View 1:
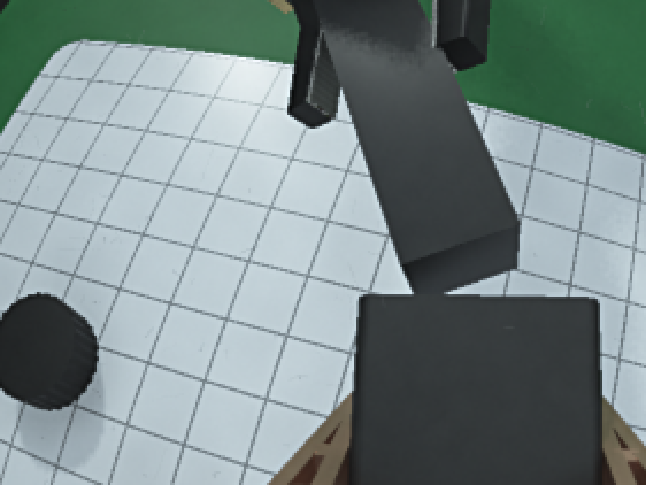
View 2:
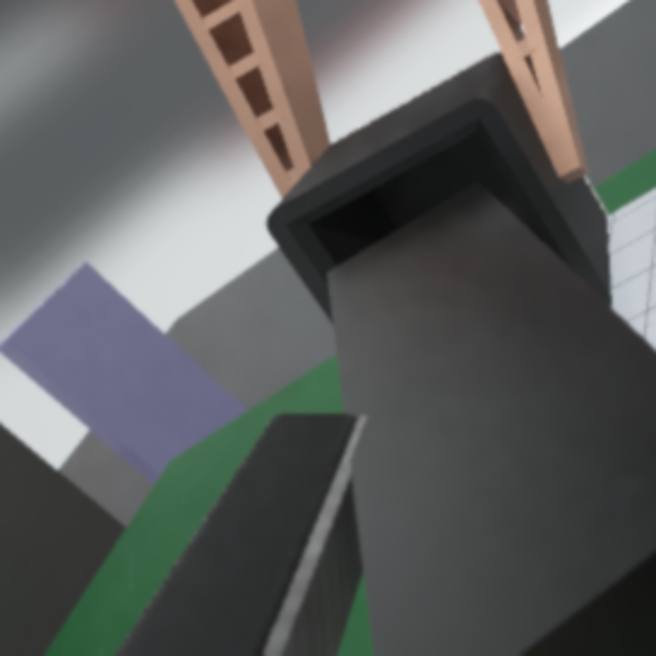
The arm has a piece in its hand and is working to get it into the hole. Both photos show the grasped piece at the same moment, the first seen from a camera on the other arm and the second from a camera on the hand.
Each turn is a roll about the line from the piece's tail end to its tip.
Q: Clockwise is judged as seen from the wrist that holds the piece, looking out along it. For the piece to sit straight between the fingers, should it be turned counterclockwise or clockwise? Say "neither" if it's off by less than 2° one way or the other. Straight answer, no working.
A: Clockwise
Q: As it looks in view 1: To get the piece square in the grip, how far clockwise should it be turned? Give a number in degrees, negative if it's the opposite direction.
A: -29
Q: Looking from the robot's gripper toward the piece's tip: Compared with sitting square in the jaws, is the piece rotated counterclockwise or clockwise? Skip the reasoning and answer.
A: Counterclockwise
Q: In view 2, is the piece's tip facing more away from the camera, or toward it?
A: Away
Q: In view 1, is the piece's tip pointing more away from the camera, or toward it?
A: Toward
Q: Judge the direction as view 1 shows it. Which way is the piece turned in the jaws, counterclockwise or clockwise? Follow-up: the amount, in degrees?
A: Clockwise, 29°
